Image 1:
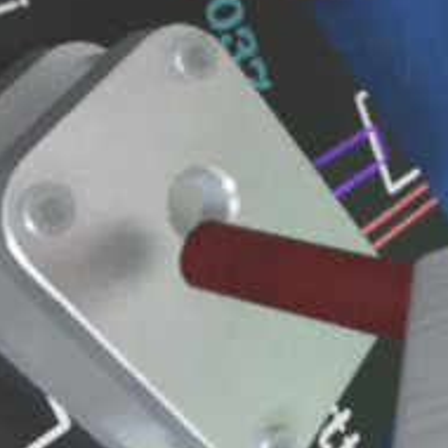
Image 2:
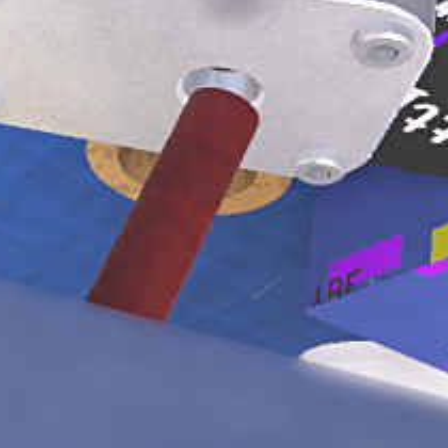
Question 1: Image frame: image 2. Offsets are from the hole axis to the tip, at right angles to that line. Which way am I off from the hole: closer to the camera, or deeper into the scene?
Closer to the camera.
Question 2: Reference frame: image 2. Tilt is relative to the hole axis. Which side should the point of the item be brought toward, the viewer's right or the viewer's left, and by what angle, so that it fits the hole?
The viewer's left, 14°
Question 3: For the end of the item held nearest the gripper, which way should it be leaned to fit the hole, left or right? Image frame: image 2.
right
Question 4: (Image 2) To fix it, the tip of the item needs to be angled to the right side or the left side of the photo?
It needs to be angled to the left side.
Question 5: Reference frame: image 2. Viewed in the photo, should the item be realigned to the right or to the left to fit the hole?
Left
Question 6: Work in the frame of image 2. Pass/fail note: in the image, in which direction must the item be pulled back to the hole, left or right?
Left
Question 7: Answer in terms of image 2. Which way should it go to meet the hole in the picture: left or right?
Left
